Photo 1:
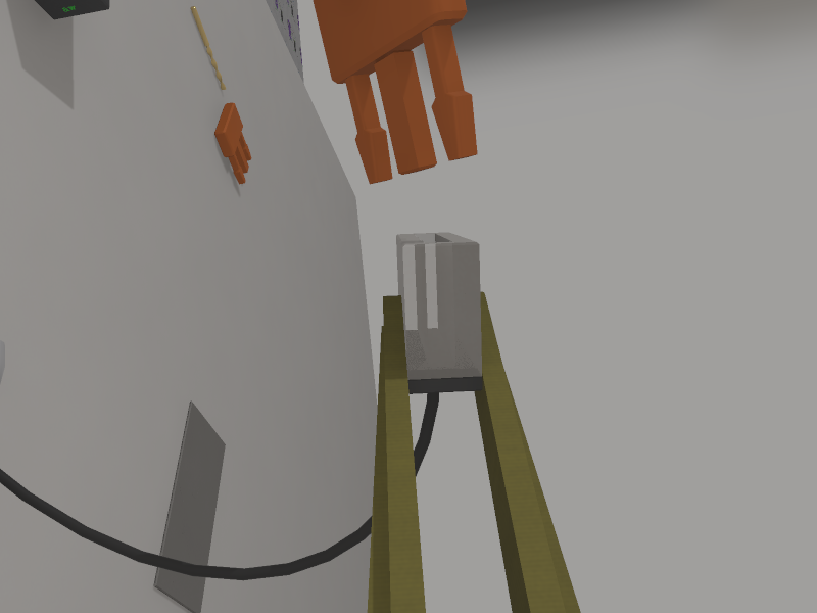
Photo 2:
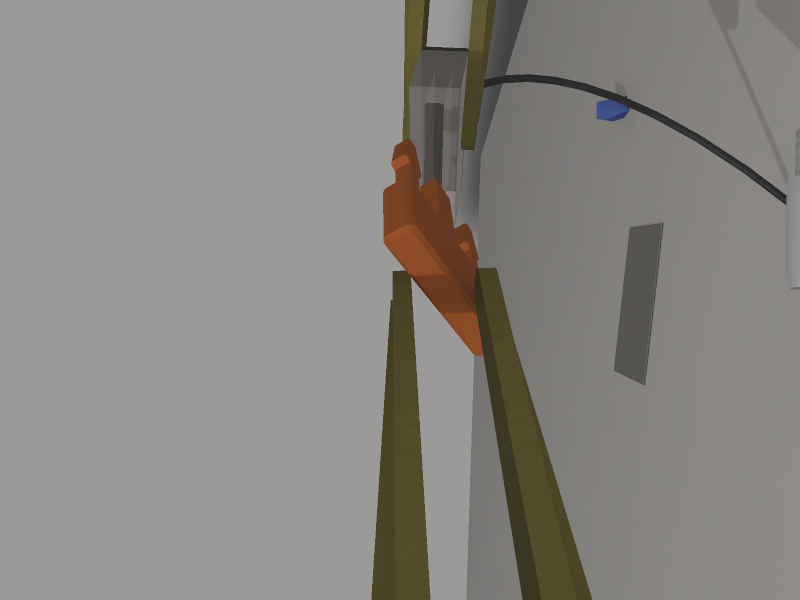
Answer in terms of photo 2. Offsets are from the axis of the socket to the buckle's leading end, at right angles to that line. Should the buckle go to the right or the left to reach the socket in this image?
The left
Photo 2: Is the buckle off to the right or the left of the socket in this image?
The right
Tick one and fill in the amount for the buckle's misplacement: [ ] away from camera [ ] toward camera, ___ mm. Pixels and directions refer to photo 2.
Toward camera, 1 mm
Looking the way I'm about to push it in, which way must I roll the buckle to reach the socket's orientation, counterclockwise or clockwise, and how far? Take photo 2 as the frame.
Clockwise, 31°.
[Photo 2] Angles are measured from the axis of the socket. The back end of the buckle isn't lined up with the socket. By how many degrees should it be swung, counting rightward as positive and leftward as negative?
-11°
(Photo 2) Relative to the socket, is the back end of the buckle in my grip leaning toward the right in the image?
Yes
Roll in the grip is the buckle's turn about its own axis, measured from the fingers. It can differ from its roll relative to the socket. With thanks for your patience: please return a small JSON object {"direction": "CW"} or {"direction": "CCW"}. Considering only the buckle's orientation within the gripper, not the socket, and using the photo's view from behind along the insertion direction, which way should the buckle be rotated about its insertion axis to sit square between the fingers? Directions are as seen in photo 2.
{"direction": "CW"}
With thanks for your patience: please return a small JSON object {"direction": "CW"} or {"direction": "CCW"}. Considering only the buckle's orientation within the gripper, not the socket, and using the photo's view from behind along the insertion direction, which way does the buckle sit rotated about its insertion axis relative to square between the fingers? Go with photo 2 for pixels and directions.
{"direction": "CCW"}
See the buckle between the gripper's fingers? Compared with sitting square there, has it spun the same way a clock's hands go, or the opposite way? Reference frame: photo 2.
It has spun the opposite way to a clock's hands, by 31°.
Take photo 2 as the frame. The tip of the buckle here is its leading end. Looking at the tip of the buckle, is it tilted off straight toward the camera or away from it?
Away
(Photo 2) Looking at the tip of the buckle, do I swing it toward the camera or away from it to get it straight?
Toward
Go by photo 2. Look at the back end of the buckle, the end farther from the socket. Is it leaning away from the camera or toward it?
Toward it
